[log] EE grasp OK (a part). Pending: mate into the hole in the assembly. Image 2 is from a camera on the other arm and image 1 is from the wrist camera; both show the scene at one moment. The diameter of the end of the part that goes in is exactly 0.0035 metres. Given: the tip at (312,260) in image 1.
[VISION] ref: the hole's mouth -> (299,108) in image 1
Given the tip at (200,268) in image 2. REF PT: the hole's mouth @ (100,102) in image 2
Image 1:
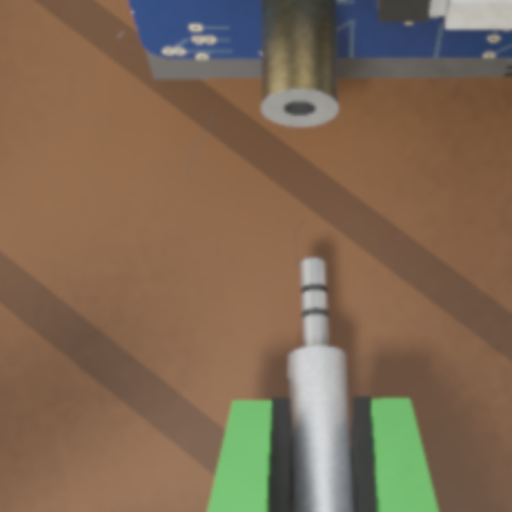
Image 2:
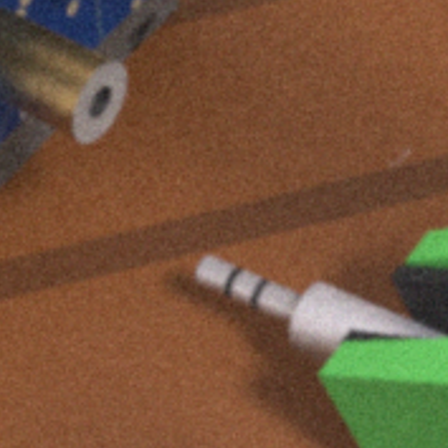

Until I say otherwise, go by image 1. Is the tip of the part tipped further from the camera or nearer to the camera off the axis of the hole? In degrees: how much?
Further, 5°
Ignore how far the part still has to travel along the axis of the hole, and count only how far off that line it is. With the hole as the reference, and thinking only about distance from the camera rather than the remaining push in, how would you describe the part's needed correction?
Closer to the camera
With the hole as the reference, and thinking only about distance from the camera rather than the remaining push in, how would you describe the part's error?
Further from the camera than the target
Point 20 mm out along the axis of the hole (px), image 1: (301,266)
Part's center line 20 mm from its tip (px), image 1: (319,399)
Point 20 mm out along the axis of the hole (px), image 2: (259,182)
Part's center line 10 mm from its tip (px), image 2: (276,301)
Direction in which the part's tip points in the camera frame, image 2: [-0.82, -0.36, 0.44]
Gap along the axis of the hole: 11.3 mm
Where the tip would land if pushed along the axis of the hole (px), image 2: (121,225)
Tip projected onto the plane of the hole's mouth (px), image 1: (312,183)
